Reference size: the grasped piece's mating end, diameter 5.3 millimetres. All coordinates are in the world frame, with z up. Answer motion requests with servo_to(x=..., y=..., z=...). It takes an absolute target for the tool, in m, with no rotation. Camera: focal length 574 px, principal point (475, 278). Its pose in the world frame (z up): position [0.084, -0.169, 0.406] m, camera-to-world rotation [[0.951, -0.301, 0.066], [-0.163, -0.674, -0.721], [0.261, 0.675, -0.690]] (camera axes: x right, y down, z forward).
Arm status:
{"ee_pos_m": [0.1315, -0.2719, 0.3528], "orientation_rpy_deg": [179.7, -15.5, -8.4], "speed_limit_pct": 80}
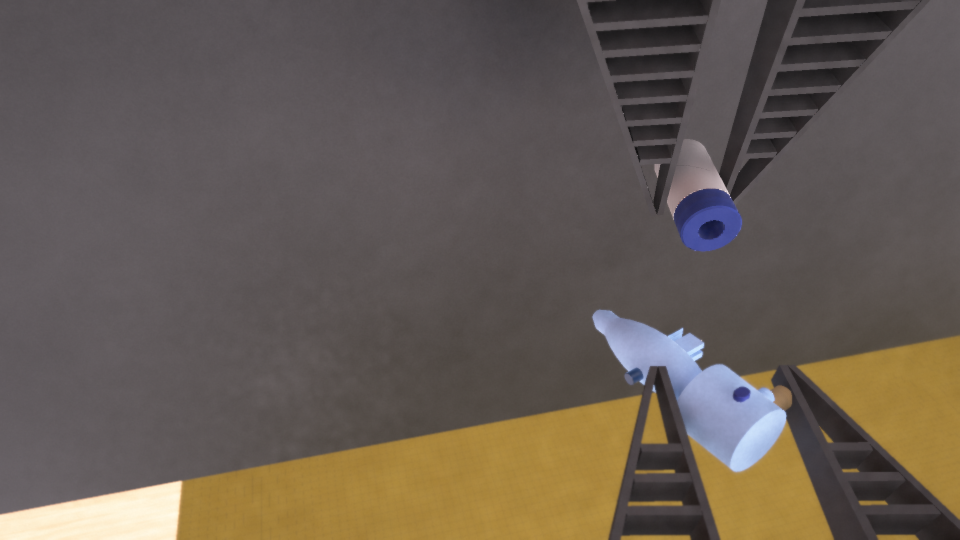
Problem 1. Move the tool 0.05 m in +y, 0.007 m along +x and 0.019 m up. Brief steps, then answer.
Now at [0.1315, -0.2719, 0.3528]
Move by [0.0070, 0.0500, 0.0190]
x: 0.1315 + 0.0070 = 0.1385
y: -0.2719 + 0.0500 = -0.2219
z: 0.3528 + 0.0190 = 0.3718
Answer: servo_to(x=0.1385, y=-0.2219, z=0.3718)
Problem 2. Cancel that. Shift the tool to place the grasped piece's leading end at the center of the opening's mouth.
servo_to(x=0.1616, y=-0.2607, z=0.3483)
